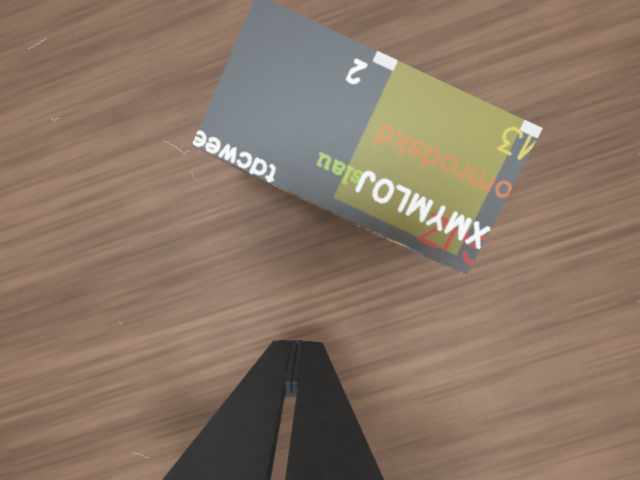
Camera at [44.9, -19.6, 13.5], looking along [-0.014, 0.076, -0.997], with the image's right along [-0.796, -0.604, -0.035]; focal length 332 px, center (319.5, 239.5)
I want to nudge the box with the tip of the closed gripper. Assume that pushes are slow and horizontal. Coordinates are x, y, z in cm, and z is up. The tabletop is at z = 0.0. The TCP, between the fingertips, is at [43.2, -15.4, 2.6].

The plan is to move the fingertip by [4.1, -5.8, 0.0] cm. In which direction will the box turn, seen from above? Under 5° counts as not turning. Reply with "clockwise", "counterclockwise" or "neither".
clockwise
